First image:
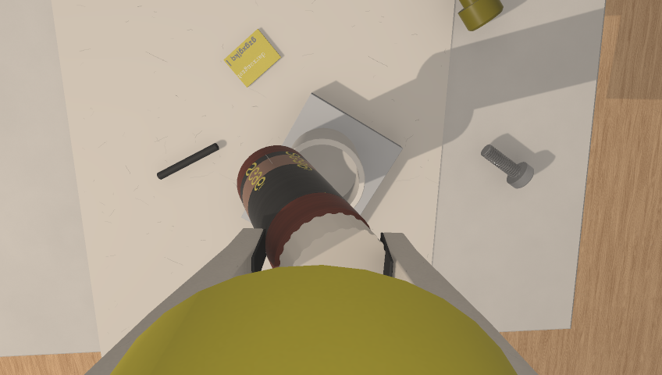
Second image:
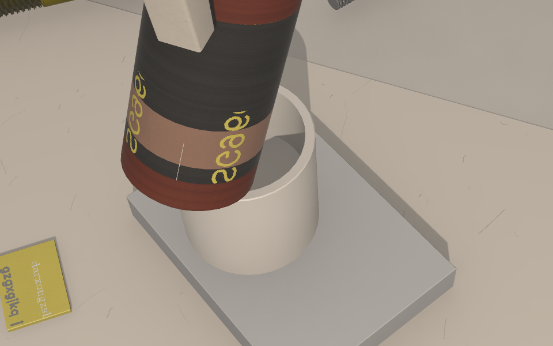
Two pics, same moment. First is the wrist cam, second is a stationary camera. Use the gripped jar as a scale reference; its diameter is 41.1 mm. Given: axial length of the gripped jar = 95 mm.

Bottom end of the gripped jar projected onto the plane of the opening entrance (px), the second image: [193, 196]
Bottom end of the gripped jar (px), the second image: [187, 169]
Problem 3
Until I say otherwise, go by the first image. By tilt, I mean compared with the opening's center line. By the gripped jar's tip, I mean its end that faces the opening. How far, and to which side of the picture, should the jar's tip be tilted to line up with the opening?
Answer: 21° to the right
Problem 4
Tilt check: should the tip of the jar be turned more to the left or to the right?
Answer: right
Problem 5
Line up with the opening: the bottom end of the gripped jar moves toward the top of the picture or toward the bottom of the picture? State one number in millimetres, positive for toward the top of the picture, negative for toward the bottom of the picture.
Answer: -4.8
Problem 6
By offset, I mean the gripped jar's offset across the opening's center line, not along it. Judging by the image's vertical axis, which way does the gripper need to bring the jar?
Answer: Down
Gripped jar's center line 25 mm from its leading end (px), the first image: [286, 198]
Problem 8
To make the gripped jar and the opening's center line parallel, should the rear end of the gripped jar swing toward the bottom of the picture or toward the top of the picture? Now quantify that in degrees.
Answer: 8° up
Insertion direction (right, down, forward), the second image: [0.06, 0.55, 0.84]
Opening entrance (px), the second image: [239, 136]
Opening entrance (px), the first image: [322, 181]
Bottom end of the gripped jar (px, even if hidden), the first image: [273, 180]
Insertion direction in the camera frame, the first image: [-0.01, -0.26, 0.97]
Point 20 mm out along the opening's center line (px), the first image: [321, 190]
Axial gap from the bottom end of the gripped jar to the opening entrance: 15.6 mm
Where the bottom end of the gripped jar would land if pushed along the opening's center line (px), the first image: [277, 173]
